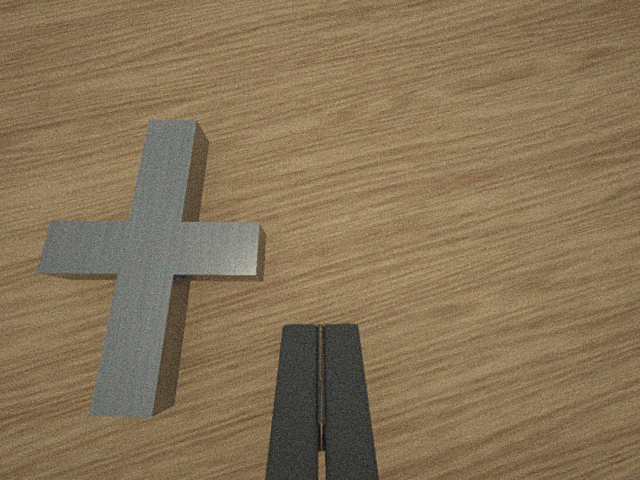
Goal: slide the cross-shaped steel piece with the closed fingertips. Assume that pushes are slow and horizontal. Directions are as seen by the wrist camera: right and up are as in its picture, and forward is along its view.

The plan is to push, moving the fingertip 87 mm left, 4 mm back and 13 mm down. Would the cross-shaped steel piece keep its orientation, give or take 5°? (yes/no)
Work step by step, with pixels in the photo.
The push goes from (320, 339) to (86, 376).
In the photo, it goes mostly left.
The center of mass is at (160, 252). Projected to the push's height, it's at (156, 250).
The push's line passes below the center of mass.
Pushing left, below the center of mass, turns it clockwise.
Answer: no
